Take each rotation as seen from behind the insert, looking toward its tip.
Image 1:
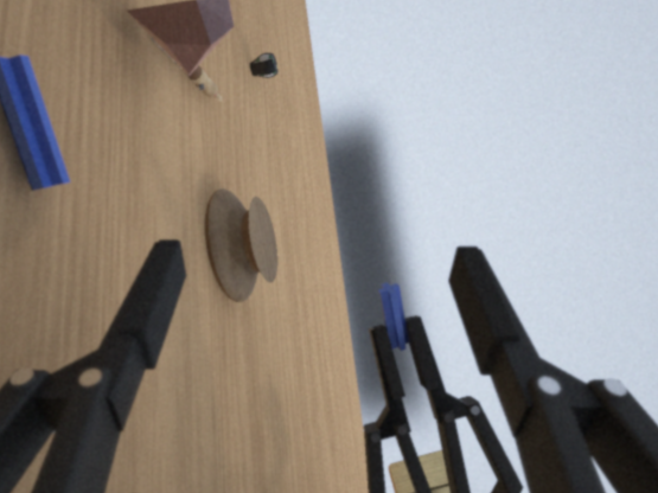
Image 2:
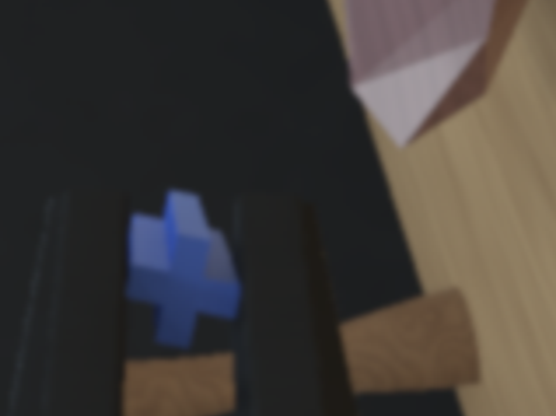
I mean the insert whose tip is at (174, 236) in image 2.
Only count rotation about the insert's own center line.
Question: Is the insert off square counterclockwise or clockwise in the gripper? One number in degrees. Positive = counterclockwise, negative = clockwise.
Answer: -10
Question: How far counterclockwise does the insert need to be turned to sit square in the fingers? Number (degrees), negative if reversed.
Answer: 10
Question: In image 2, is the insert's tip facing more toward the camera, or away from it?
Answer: away
